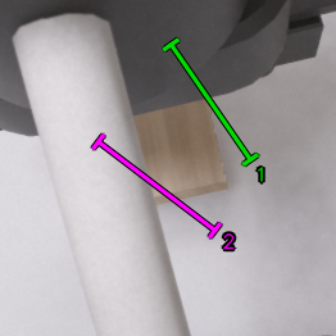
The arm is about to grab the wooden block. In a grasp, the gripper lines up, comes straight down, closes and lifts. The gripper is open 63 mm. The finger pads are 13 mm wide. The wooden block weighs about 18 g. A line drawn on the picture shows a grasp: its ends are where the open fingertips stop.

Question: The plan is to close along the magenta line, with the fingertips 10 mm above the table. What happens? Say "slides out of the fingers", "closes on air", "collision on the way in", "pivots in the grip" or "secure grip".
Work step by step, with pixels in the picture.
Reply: Open fingertips: (98, 141) and (215, 230)
Way in: clear.
The fingers overlap it by 11 mm from their tips.
They meet a corner or a slope.
That's too steep for friction to hold.
Answer: slides out of the fingers
